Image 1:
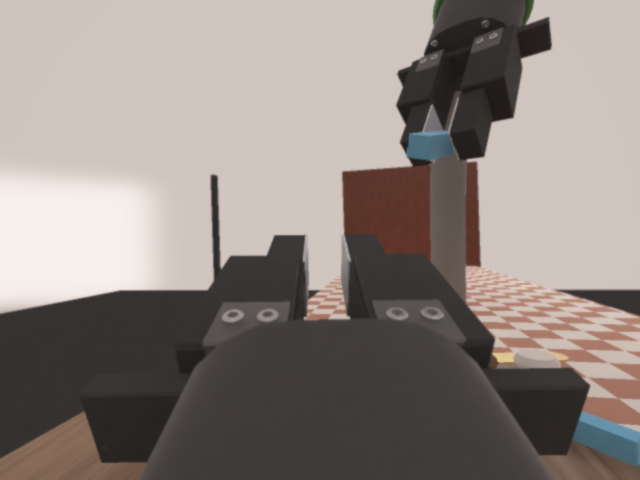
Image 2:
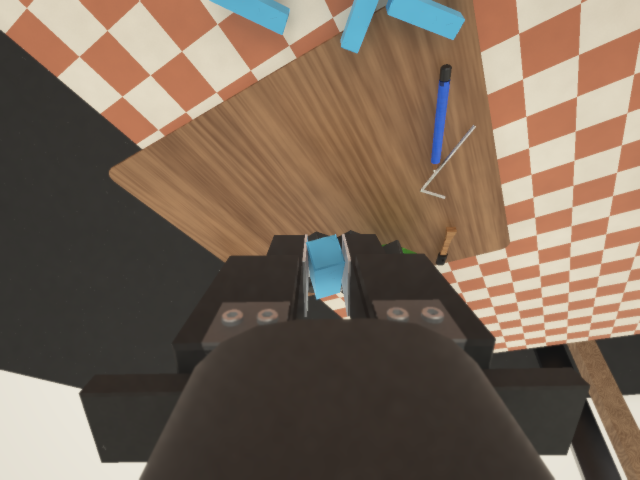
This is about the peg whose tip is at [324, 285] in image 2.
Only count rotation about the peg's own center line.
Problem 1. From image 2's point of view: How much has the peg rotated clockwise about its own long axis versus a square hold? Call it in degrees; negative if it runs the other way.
-15

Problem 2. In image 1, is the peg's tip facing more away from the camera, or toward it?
toward
